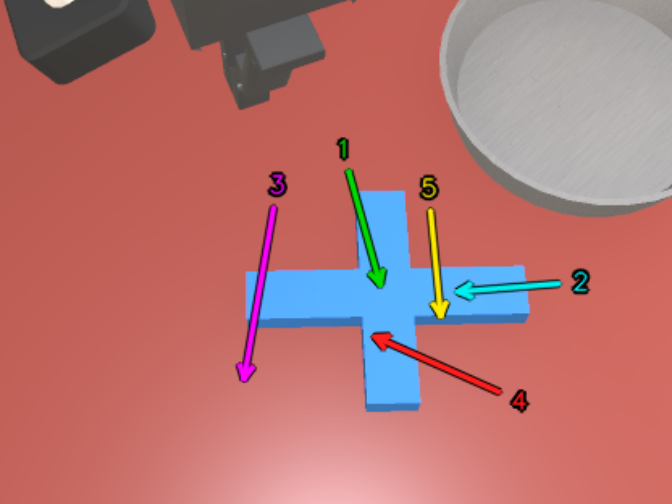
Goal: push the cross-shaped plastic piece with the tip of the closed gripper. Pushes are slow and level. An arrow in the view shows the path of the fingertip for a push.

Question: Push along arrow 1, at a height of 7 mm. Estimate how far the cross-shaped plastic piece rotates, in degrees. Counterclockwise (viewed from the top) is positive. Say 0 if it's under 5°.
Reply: 0
